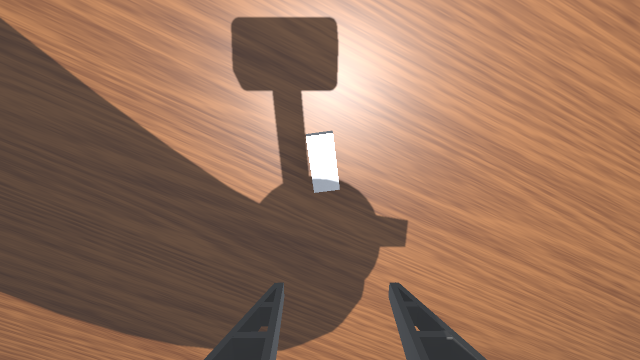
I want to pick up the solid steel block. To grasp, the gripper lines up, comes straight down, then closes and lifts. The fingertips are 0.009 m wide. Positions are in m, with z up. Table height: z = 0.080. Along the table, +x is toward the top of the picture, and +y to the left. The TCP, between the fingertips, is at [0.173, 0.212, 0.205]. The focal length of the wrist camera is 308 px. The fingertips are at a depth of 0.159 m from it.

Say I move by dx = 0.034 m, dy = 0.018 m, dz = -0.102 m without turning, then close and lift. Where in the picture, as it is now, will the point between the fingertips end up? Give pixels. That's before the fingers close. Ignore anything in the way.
[306, 169]

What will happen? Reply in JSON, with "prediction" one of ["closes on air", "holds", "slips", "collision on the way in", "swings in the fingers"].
{"prediction": "closes on air"}
